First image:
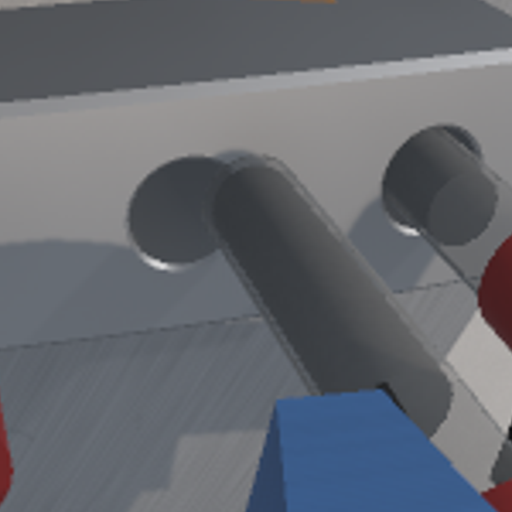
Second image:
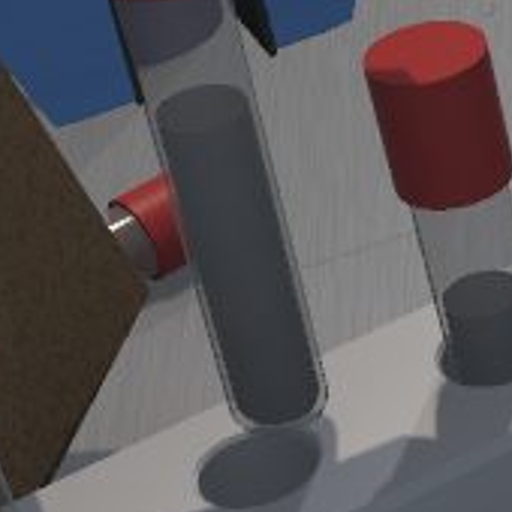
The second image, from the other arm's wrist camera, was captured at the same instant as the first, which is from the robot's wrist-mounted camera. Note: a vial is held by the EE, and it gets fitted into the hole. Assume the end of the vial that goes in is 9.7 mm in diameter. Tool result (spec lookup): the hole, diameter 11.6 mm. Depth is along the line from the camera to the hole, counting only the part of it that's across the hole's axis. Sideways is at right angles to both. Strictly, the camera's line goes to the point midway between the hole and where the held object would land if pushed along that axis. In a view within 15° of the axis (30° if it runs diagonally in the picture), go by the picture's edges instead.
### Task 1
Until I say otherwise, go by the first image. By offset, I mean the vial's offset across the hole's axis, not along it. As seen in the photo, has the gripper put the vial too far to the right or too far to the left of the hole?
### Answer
It has put it too far to the right.
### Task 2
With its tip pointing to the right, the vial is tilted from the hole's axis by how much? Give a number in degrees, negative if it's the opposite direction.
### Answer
-0.6
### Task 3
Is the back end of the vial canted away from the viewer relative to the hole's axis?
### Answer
yes
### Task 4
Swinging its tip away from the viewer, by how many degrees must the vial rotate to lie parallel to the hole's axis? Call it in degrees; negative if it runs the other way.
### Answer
2.6
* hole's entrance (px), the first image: [187, 214]
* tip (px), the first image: [246, 197]
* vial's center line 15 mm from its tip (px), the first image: [308, 280]
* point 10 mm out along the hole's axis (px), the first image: [217, 265]
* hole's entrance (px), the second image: [255, 466]
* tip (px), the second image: [281, 408]
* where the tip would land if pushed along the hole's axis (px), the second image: [288, 432]
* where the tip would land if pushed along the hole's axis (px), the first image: [237, 183]
